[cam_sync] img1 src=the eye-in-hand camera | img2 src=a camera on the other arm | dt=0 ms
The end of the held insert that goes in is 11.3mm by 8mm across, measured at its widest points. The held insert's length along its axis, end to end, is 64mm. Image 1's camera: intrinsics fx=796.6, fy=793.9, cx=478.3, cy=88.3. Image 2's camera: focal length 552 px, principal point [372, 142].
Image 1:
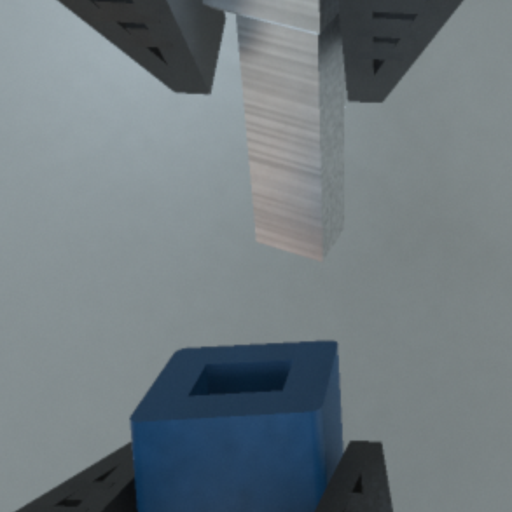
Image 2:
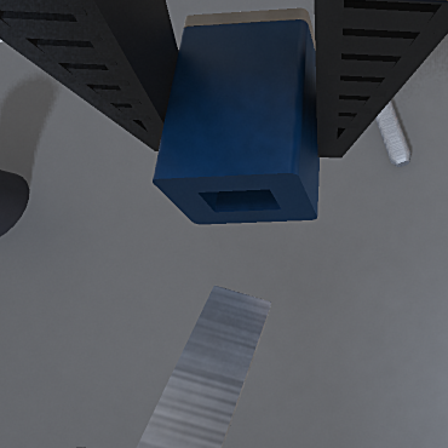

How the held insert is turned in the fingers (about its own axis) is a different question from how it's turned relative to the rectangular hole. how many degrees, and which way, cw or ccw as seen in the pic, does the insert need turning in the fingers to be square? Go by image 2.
20° ccw
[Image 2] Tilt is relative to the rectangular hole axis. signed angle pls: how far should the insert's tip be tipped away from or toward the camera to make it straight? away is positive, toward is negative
-26°
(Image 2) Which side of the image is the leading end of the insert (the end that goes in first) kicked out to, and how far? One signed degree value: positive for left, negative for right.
-14°
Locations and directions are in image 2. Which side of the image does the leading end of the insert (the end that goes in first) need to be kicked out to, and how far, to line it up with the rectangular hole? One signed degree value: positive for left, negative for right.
14°
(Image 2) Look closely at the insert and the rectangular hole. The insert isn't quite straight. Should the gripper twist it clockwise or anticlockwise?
anticlockwise
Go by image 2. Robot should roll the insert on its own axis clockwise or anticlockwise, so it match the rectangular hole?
anticlockwise
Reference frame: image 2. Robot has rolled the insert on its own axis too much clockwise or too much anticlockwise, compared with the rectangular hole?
clockwise
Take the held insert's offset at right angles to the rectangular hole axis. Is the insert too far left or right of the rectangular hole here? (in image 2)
right
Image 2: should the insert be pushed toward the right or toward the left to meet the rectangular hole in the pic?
toward the left
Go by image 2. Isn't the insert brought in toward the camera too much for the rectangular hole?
No
